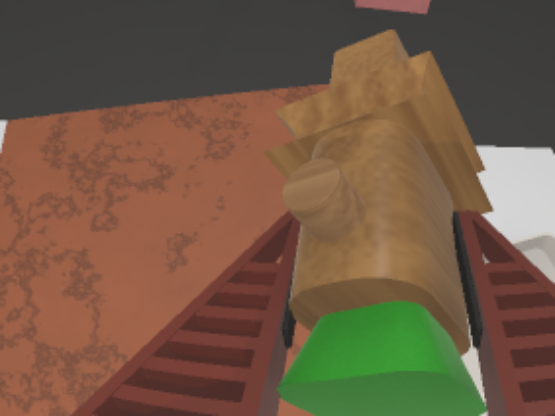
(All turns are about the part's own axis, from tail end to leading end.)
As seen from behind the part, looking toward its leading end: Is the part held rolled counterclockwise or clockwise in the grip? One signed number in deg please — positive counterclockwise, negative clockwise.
24.8

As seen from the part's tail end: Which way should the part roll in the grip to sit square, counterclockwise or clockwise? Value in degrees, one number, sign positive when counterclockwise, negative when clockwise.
-24.8

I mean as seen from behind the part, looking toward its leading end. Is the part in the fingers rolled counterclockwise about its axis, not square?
Yes

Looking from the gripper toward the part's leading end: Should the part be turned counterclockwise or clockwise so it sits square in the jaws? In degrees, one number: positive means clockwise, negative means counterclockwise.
24.8
